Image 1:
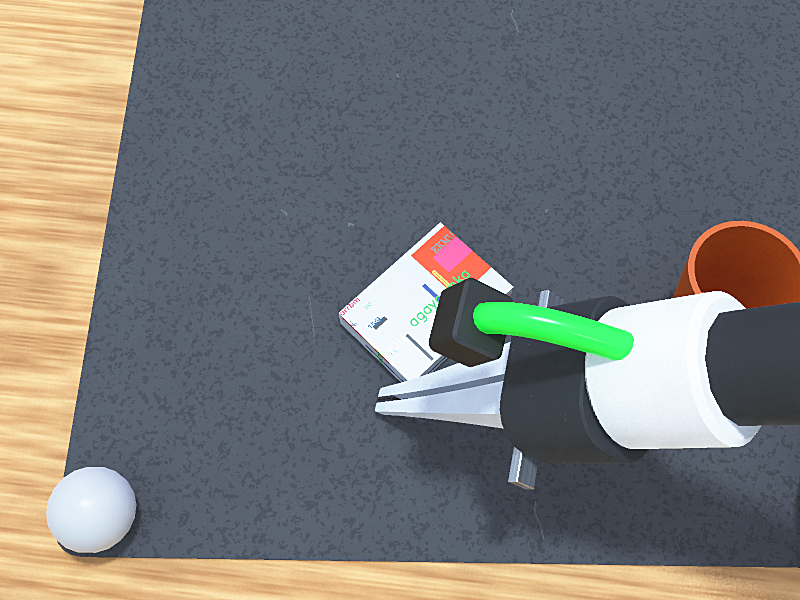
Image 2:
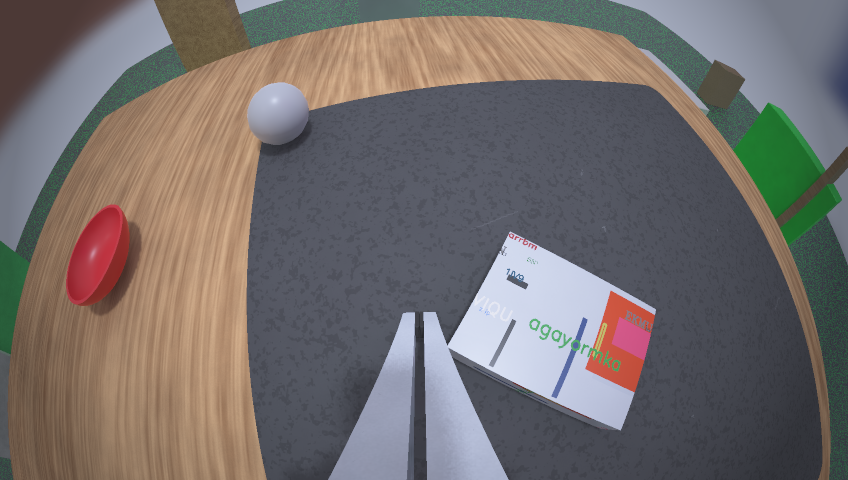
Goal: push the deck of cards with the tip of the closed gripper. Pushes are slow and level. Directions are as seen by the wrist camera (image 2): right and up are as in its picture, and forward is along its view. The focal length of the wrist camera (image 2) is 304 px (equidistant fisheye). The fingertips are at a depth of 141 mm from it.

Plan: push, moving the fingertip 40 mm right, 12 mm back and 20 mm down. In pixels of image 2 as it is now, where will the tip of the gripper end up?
(506, 363)

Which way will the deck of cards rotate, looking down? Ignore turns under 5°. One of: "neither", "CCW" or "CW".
CCW
